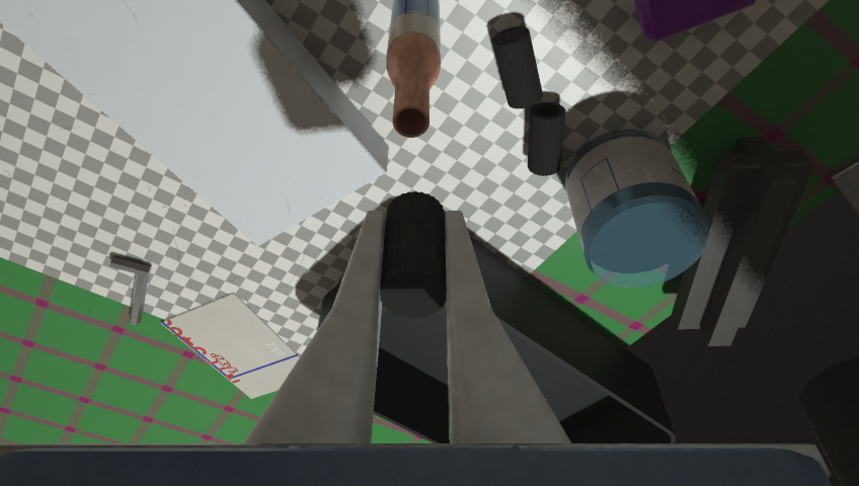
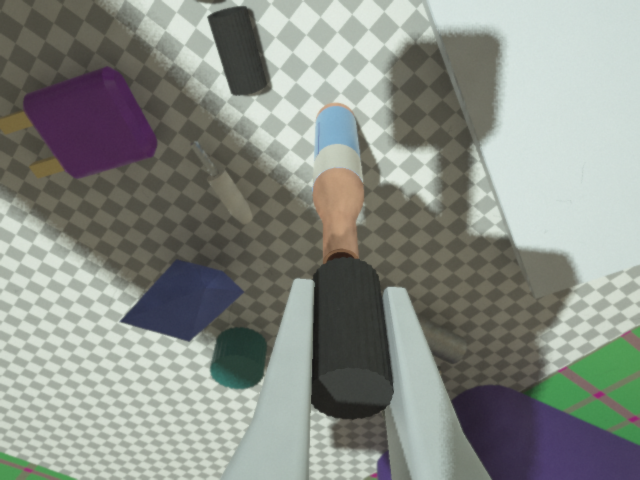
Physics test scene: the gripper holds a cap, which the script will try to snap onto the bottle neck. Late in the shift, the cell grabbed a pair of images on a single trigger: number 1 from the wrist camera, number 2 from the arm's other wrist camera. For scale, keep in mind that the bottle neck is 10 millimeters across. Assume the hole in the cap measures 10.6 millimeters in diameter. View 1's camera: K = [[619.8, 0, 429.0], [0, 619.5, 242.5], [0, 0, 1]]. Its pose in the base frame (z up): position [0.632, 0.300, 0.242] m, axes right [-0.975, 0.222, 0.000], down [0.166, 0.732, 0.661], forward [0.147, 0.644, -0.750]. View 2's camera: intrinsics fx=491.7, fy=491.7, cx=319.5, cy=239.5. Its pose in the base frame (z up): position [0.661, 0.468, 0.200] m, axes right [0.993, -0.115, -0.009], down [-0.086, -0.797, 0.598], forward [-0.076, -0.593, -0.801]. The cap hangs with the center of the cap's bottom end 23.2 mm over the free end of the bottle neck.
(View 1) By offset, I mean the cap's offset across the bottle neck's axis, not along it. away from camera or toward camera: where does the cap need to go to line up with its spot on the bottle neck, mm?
toward camera, 13.3 mm
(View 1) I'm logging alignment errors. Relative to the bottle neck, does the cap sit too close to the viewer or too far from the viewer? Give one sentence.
It sits too far from the viewer.
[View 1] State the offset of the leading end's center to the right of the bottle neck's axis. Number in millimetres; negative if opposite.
2.0
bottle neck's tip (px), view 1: [410, 122]
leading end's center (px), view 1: [415, 215]
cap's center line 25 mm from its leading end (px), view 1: [413, 283]
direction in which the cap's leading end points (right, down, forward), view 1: [0.00, -0.65, 0.76]
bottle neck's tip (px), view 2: [341, 263]
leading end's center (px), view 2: [345, 283]
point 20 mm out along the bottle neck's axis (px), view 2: [343, 316]
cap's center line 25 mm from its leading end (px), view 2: [349, 377]
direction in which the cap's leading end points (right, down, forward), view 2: [0.01, -0.61, 0.80]
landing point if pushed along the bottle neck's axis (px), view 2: [342, 223]
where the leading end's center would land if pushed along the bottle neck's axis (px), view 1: [416, 163]
